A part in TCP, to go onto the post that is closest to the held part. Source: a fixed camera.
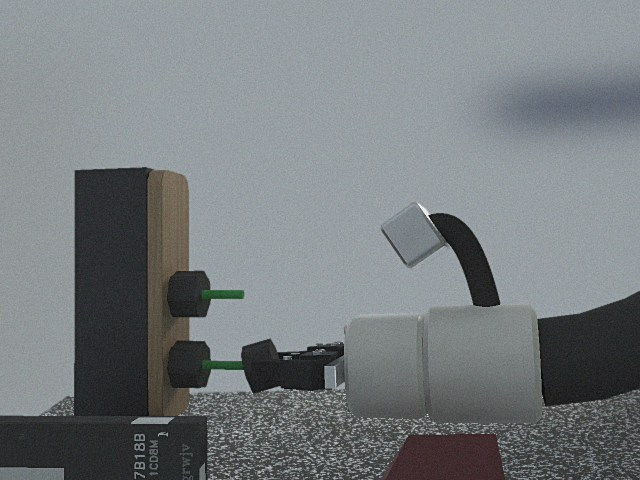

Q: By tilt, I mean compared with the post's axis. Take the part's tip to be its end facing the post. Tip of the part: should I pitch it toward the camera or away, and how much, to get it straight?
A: Away, 5.2°
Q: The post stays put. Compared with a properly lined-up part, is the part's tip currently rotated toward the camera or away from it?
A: The tip is rotated 5.2° toward the camera.
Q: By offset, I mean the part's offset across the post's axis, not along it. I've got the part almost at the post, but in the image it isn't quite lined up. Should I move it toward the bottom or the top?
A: top
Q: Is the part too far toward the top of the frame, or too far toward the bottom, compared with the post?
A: Too far toward the bottom
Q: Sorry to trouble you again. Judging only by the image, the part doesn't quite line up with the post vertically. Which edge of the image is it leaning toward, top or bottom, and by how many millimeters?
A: Bottom, 3 mm
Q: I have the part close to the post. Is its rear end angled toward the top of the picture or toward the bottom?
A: Top
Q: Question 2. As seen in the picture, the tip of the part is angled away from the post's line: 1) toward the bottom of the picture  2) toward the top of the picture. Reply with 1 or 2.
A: 1
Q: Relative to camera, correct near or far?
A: Far
